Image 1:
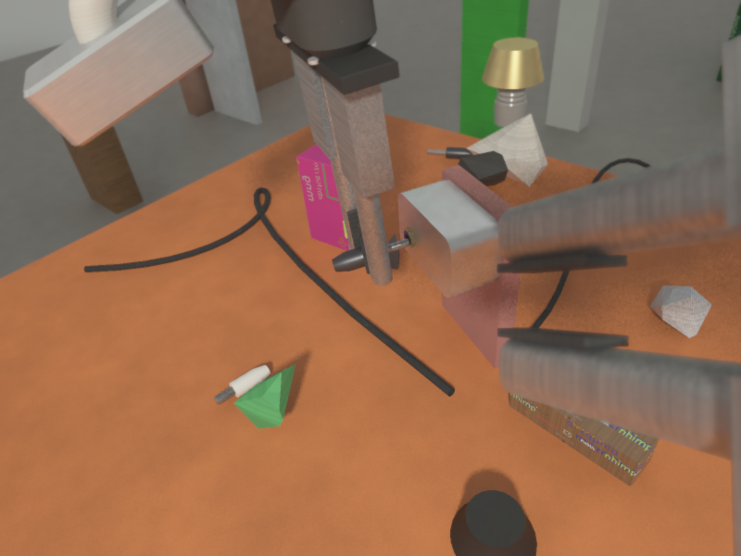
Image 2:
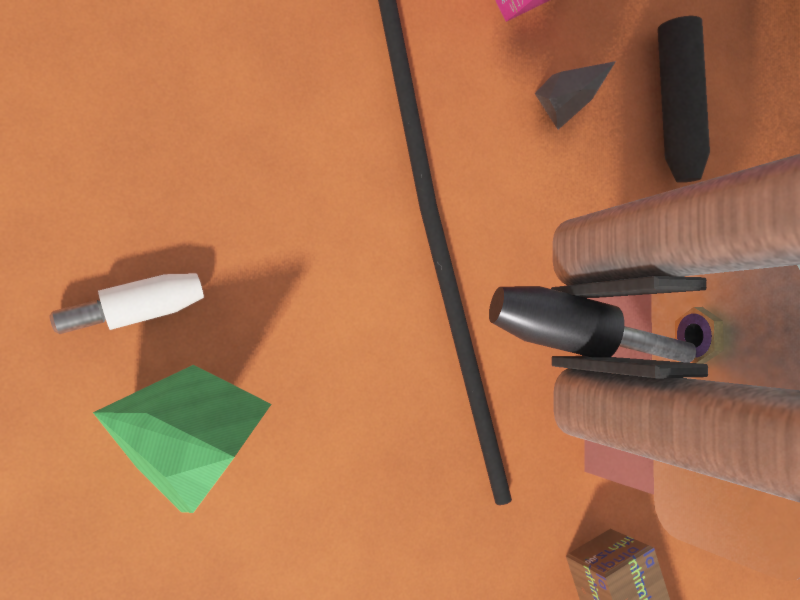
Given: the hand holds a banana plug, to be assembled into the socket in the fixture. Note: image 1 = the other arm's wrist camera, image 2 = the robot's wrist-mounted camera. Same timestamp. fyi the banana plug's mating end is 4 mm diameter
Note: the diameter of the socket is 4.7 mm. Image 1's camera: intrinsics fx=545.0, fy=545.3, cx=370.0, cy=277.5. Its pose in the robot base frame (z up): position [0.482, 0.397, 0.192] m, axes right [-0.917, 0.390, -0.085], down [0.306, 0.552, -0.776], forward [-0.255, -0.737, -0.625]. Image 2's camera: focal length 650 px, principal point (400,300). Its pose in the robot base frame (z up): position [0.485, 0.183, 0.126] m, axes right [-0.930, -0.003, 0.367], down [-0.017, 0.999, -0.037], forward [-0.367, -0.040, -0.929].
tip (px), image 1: (409,241)
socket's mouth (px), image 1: (407,238)
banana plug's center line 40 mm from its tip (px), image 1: (335,265)
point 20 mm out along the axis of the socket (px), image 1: (371,249)
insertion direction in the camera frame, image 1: [0.92, -0.31, 0.26]
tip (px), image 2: (691,353)
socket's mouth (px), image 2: (693,335)
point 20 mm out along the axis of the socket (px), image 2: (609,335)
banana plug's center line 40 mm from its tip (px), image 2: (500,305)
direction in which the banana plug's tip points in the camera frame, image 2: [0.95, 0.23, 0.19]
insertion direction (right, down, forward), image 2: [0.93, 0.02, 0.37]
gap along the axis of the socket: 1 mm
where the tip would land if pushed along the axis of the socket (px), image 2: (693,353)
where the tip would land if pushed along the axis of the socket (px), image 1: (410,241)
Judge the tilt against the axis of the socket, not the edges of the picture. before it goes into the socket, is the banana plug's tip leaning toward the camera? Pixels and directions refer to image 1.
yes
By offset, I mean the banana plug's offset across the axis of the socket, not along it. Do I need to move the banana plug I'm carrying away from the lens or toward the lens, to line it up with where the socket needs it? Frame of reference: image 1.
I need to move it away from the lens.
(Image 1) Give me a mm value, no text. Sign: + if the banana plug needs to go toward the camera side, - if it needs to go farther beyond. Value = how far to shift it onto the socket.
-3
